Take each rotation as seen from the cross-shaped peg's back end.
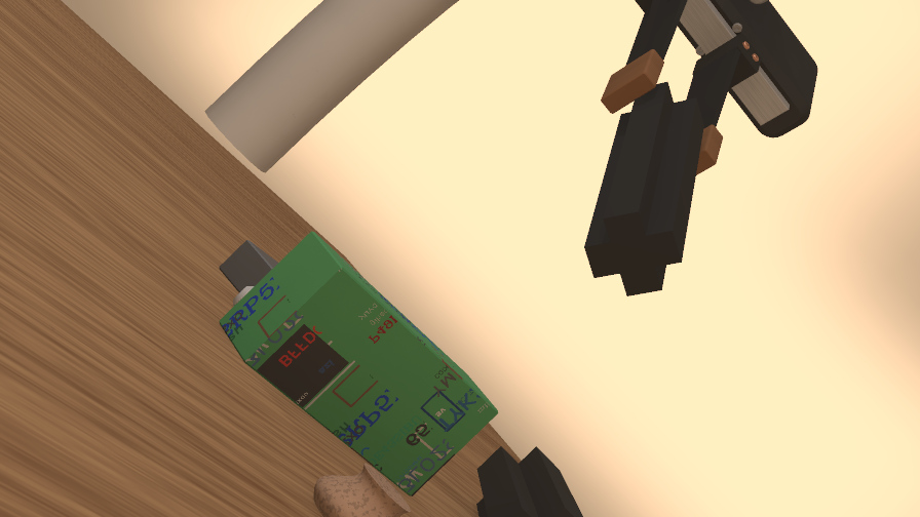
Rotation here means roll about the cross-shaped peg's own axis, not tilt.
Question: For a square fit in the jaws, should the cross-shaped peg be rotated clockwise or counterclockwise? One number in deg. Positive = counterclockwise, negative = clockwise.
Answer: -22

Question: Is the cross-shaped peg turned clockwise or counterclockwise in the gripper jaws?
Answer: counterclockwise
